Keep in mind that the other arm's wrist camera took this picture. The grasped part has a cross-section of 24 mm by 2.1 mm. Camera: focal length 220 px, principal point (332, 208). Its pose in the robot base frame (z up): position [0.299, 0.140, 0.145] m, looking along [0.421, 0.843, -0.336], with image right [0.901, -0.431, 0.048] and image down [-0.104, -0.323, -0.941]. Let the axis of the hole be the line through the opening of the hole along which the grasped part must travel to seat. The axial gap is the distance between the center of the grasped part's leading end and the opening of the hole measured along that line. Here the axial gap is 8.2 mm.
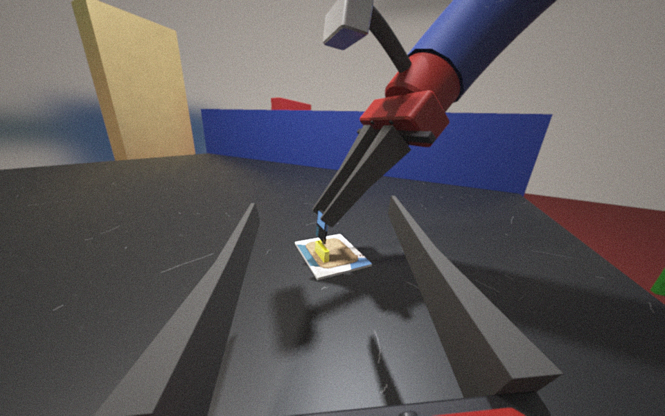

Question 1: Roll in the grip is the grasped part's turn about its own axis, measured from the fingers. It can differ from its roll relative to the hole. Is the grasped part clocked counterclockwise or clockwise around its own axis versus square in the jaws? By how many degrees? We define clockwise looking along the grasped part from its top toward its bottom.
counterclockwise, 3°
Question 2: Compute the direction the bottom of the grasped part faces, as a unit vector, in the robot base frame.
[-0.09, 0.01, -1.00]
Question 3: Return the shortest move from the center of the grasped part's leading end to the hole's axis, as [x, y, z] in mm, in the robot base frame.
[2.1, 0.0, 0.0]
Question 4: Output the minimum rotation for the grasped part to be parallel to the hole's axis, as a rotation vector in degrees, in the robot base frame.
[0, -5, 0]
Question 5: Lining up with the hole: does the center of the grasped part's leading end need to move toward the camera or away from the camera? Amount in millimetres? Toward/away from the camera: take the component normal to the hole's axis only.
Can't tell exactly from this view: probably between 1.0 mm toward and 9.0 mm away. A closer look or another angle would help.
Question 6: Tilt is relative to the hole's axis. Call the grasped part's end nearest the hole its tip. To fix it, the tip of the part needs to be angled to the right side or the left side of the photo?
It needs to be angled to the right side.
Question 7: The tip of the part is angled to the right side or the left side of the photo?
It is angled to the left side.
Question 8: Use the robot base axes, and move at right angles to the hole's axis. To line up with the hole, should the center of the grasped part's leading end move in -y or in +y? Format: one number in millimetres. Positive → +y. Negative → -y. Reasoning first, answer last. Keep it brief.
Move right ≈ 1.9 mm, along [0.92, -0.40, 0.00]
Move away from the camera ≈ 0.8 mm, along [0.40, 0.92, 0.00]
y: 1.9 × -0.4 + 0.8 × 0.92 = 0.0 mm
Final answer: 0.0
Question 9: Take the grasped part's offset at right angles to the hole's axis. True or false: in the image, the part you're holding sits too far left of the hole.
True
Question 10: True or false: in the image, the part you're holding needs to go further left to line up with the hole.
False
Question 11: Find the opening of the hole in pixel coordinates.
(321, 245)
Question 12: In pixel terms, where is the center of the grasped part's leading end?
(320, 239)
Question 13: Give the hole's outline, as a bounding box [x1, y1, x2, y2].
[316, 240, 327, 251]
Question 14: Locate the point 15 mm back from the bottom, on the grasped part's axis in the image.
(322, 227)
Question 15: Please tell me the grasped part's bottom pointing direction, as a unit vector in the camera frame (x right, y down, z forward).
[-0.13, 0.94, 0.31]
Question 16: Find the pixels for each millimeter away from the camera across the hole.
0.4
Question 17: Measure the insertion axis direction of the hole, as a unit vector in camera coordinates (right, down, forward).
[-0.05, 0.94, 0.34]
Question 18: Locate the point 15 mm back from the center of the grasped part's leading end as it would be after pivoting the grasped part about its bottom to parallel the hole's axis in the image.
(320, 227)
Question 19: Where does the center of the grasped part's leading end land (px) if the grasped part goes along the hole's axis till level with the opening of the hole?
(320, 245)
